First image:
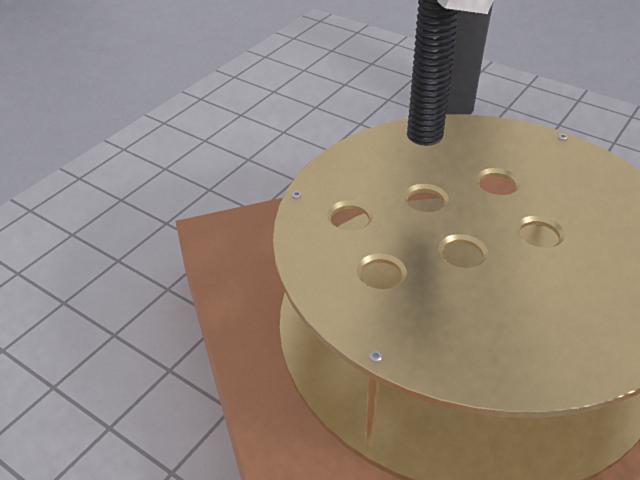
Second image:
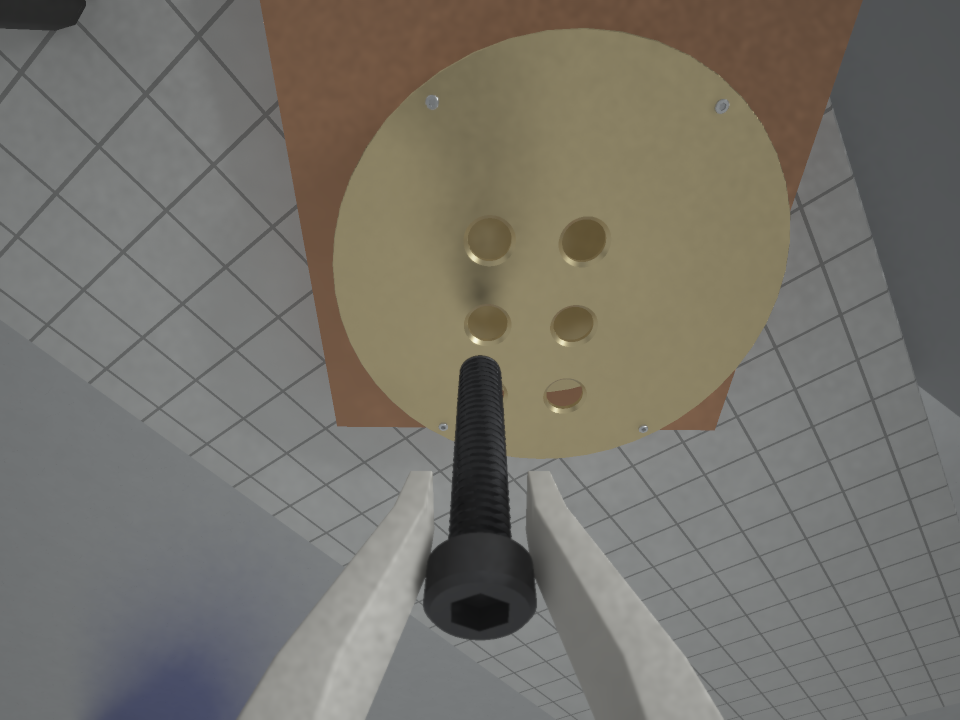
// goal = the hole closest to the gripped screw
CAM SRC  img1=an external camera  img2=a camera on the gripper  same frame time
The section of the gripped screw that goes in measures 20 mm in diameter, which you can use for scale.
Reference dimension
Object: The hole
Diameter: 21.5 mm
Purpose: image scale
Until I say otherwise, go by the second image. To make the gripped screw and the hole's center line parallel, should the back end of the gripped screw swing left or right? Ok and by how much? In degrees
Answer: 0°
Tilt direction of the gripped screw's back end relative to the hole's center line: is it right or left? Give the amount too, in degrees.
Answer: 0°
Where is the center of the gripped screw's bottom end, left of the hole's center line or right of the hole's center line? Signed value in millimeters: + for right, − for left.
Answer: -4.1
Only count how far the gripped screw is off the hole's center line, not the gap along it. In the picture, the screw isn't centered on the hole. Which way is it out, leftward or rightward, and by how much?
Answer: Leftward, 4.1 mm
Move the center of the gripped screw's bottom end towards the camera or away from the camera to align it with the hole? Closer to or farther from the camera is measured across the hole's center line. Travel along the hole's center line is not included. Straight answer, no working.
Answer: towards
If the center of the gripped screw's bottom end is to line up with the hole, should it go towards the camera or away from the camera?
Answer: towards
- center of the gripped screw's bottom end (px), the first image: [424, 136]
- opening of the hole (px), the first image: [426, 197]
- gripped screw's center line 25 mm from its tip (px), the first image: [429, 95]
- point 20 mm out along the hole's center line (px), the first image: [429, 169]
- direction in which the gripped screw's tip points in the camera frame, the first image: [0.01, 0.73, 0.68]
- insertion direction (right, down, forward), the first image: [0.01, 0.73, 0.68]
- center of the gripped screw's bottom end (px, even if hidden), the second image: [480, 371]
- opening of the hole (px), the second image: [487, 325]
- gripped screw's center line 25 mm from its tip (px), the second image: [480, 404]
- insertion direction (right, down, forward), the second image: [0.00, -0.53, 0.85]
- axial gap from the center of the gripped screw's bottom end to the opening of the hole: 40.3 mm
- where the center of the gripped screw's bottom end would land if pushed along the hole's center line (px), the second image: [480, 330]
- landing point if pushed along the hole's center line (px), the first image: [418, 194]
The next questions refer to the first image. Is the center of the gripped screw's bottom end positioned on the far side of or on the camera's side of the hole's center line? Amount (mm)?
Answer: 2.0 mm to the far side
